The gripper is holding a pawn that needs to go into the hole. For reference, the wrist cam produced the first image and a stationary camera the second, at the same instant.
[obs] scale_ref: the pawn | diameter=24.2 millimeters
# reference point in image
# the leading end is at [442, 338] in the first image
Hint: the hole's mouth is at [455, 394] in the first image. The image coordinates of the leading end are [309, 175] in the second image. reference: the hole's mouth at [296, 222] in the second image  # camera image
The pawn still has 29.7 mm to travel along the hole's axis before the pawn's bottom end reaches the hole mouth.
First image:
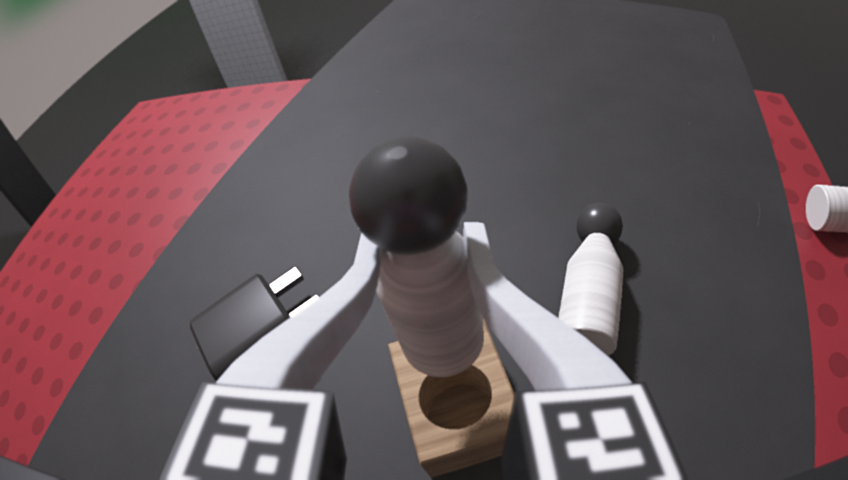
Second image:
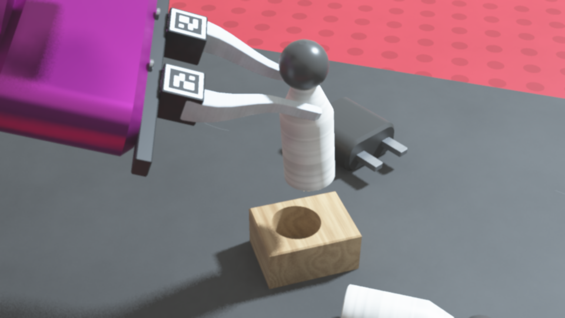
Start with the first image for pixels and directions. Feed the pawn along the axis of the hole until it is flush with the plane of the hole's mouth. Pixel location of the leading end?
[454, 379]
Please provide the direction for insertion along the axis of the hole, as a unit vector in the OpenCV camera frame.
[0.17, 0.65, 0.74]
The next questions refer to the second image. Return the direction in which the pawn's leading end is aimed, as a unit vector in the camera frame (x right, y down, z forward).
[0.06, 0.78, 0.63]
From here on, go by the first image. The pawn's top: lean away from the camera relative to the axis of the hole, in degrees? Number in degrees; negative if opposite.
-4.3
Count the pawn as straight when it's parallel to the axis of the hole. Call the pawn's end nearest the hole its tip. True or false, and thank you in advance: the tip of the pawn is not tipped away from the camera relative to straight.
False
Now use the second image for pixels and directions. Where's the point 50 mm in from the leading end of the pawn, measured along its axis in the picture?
[305, 87]
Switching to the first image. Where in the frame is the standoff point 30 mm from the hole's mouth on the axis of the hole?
[443, 355]
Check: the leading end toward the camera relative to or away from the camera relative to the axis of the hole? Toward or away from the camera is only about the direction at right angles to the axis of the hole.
away
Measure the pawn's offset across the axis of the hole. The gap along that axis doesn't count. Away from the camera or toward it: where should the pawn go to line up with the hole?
Toward it
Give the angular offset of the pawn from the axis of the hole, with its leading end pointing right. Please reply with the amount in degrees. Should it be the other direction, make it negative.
-0.9
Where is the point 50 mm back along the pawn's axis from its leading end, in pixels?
[417, 234]
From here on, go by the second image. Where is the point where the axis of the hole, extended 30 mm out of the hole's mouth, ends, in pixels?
[297, 175]
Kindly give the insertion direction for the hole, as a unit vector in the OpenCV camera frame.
[-0.01, 0.80, 0.60]
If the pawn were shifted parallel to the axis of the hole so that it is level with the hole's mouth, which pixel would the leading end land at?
[307, 221]
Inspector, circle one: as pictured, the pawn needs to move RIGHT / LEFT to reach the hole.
Left
